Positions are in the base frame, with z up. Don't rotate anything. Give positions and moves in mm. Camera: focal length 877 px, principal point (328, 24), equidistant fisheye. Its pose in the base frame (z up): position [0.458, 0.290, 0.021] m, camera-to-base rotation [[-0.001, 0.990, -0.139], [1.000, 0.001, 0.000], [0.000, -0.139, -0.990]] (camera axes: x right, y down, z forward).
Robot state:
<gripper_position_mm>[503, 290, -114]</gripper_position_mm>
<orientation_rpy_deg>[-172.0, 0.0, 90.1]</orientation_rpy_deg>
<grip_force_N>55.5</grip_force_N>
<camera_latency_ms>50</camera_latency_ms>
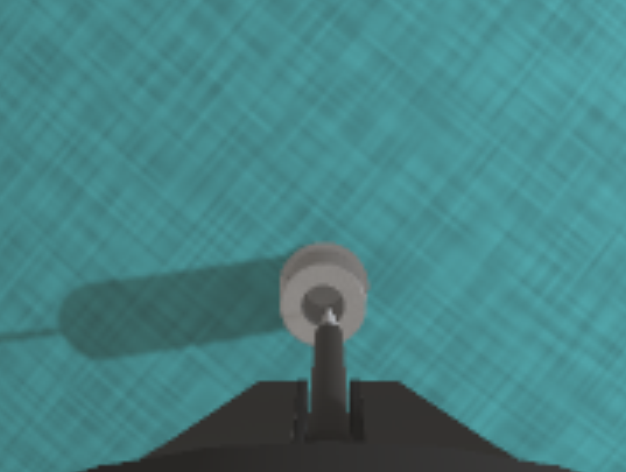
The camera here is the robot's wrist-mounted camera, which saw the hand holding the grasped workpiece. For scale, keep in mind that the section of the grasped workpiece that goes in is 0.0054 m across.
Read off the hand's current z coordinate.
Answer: -114 mm
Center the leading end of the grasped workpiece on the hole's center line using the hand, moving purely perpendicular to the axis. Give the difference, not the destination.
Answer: [-1, -1, 0]
